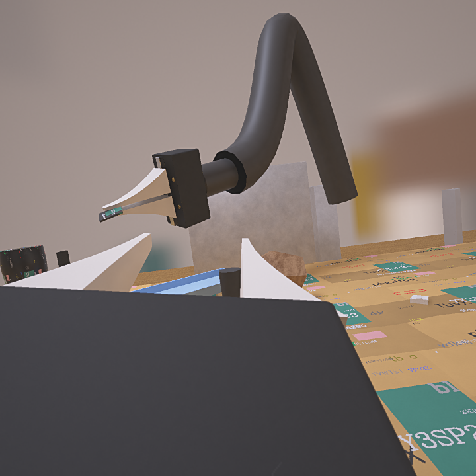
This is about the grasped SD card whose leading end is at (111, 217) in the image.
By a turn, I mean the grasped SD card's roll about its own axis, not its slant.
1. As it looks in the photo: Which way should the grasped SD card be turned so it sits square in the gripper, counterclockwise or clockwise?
clockwise

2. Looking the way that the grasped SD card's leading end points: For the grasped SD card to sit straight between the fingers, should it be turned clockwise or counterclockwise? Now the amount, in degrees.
counterclockwise, 10.5°
